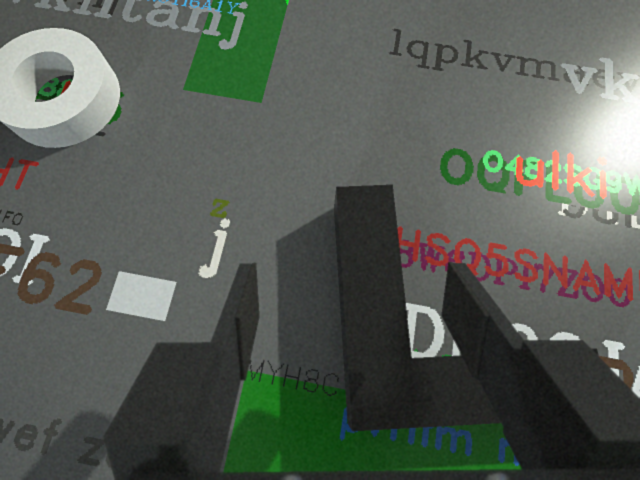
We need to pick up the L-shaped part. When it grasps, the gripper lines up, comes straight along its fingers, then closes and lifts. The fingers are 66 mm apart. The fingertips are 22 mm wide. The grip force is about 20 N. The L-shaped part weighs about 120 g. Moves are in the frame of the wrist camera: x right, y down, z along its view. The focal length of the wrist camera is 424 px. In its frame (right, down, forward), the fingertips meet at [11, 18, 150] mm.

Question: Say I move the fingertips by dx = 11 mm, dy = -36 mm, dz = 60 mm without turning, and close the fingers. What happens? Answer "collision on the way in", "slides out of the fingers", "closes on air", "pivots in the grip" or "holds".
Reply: holds

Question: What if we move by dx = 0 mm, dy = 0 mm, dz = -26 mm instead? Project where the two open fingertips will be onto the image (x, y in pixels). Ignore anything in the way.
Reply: [245, 300] and [470, 299]

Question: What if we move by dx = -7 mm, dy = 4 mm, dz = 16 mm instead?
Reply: [245, 295] and [414, 294]
